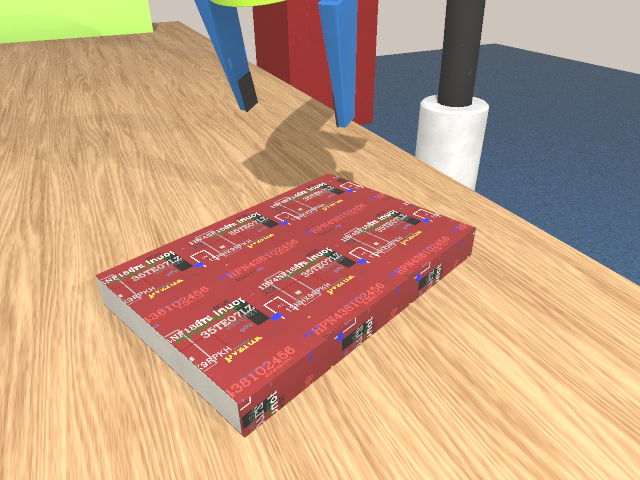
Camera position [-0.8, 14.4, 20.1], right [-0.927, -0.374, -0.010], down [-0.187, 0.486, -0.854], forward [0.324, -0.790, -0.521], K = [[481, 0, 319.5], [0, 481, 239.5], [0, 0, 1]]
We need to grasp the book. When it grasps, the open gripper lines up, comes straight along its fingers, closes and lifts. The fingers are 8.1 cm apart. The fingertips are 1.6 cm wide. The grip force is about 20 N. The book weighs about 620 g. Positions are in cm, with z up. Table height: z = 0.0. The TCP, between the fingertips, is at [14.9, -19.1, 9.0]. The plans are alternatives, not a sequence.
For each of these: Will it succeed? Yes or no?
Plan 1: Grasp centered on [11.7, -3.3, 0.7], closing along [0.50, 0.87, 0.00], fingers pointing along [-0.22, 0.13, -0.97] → No
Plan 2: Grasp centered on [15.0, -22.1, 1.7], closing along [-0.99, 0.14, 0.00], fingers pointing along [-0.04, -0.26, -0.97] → No
